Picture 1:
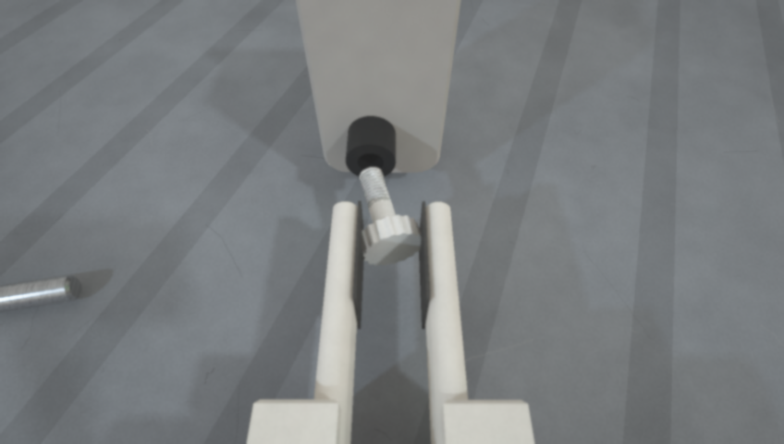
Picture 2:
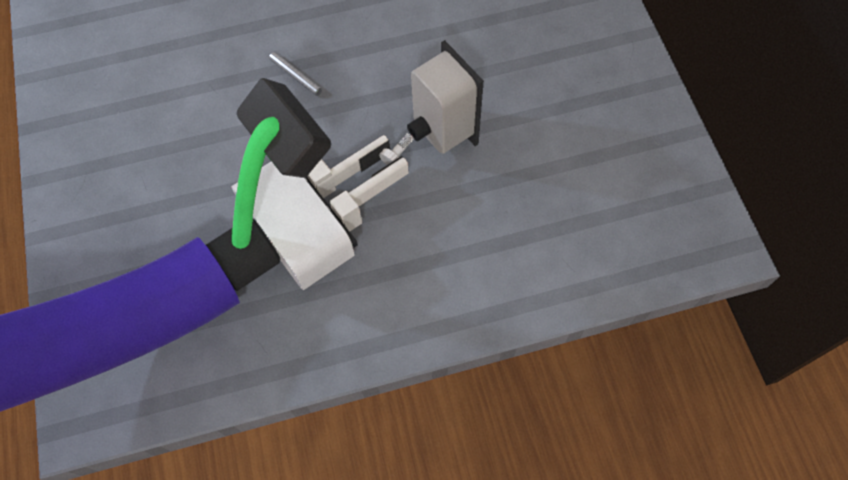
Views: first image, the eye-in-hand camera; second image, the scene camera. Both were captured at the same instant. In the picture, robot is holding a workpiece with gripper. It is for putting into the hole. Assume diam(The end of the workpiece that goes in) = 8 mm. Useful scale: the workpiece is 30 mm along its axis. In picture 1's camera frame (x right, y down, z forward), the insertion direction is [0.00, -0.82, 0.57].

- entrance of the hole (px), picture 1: (370, 162)
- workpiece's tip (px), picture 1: (370, 174)
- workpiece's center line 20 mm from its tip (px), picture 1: (385, 222)
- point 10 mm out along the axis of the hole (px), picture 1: (369, 185)
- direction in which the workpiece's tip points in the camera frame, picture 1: [-0.26, -0.82, 0.51]
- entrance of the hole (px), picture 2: (412, 132)
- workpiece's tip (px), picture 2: (409, 136)
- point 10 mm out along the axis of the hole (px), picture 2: (403, 139)
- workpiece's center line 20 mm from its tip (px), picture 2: (395, 153)
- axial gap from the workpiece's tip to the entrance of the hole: 3.0 mm
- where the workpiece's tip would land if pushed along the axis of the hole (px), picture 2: (412, 134)
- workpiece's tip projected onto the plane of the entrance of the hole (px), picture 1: (370, 168)
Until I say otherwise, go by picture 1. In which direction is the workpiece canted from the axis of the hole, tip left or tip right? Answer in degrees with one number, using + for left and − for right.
16
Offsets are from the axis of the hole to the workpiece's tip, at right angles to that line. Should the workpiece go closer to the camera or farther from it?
Closer
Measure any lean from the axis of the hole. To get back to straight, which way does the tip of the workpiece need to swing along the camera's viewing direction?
Away from the camera
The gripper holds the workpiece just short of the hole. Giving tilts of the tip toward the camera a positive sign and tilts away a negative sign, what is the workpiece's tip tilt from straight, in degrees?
+2°
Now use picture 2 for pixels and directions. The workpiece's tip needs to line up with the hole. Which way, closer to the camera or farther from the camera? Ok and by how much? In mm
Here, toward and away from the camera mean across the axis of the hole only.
2.5 mm closer
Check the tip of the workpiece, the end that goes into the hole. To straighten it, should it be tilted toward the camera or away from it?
Toward the camera
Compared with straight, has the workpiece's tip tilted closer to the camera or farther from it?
Farther from the camera.
